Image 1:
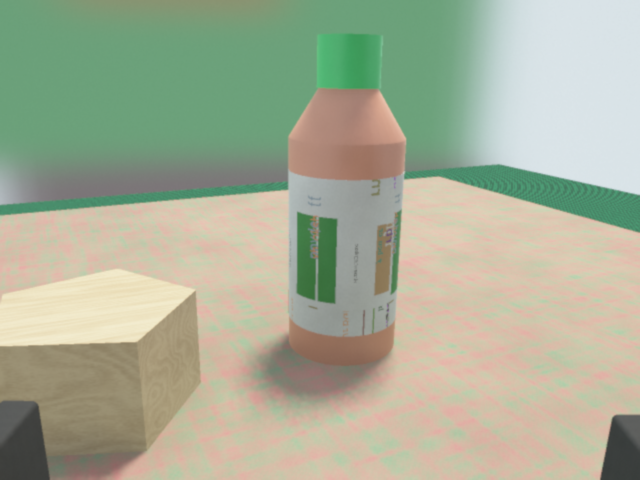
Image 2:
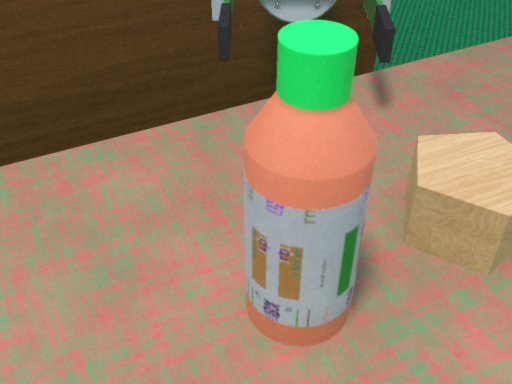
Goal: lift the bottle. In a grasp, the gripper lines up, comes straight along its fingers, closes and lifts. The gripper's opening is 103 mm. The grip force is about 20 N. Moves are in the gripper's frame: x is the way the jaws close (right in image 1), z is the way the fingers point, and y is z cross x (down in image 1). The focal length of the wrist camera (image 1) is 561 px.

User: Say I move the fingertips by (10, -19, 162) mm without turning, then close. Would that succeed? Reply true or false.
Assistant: true

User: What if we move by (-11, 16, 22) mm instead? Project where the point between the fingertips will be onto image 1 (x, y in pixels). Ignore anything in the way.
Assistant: (274, 454)

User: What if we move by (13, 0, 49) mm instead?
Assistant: (373, 343)

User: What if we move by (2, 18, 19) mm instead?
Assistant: (330, 471)
